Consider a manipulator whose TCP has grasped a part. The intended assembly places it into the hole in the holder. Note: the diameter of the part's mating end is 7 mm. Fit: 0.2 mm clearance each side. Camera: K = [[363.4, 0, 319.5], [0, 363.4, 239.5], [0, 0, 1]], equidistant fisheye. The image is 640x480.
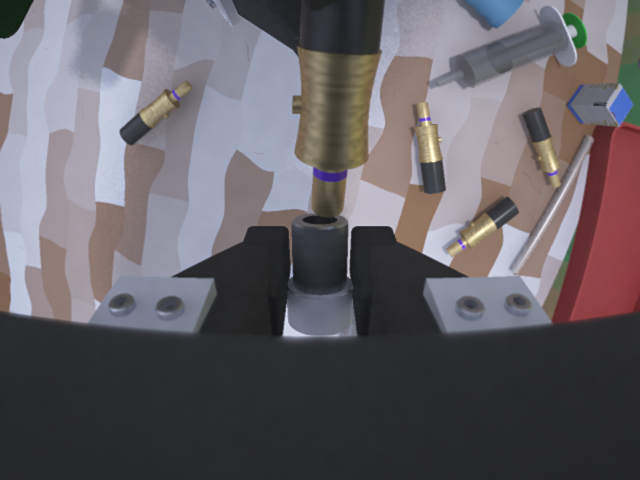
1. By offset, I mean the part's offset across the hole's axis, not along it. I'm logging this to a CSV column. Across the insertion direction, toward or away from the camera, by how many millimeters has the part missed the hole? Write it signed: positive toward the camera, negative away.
-3.3

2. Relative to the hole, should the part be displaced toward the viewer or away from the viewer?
Toward the viewer

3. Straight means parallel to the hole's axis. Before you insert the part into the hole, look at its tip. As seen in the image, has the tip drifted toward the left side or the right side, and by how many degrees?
The left side, 3 degrees

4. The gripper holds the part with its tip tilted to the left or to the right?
The tip is tilted to the left.

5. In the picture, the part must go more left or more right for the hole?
More left

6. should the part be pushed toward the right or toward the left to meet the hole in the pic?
toward the left

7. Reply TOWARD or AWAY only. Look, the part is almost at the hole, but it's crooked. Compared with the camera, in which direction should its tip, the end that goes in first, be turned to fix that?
TOWARD

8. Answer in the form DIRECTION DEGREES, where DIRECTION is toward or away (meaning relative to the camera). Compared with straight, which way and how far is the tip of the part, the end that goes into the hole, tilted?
away 22
